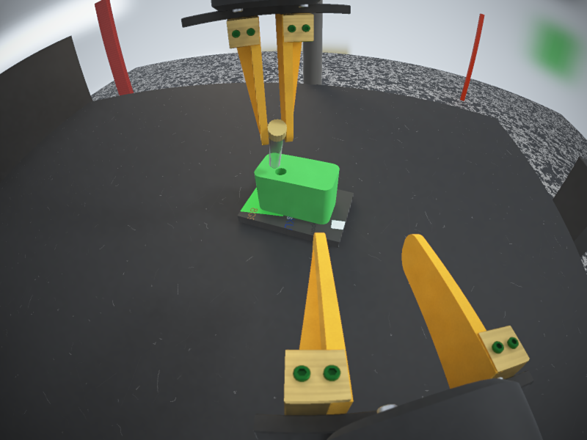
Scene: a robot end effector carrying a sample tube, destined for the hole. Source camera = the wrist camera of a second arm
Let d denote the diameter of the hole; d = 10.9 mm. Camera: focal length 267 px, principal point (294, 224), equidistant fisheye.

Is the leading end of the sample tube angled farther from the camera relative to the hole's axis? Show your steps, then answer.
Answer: If it were straight, the sample tube would be seen about 55° from end-on
It's seen about 20° from end-on
Its rear end leans 55 - 20 = 35° closer to the camera, so its leading end points farther from the camera
So: yes
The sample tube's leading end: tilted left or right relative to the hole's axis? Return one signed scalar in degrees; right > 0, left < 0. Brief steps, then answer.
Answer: Leading end at (274, 163)
50 mm back along its center line: (276, 140)
If it were straight, that would be at (270, 113)
The difference has a component of 4.0 px right
At about 1.31 px/mm, that's 4.0 / 1.31 = 3.1 mm
Its rear end leans asin(3.1 / 50) = 4° that way, so its leading end points left
So: -4
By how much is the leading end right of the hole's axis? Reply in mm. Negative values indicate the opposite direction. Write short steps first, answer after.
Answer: Leading end at (274, 163), hole at (280, 171)
Gap along the axis ≈ 9.7 mm
Pushed straight in, it lands at (275, 171)
Its miss has a component of 5.5 px left
Scale that way ≈ 1.07 px/mm
Offset = 5.5 / 1.07 = 5.1 mm
So: -5.1
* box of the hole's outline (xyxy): [274, 168, 286, 175]
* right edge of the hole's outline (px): (286, 171)
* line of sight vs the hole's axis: 53°
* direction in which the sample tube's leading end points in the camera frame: [-0.10, 0.12, 0.99]
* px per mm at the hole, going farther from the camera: 0.6
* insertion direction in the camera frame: [0.02, 0.66, 0.75]
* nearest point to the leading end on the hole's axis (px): (280, 163)
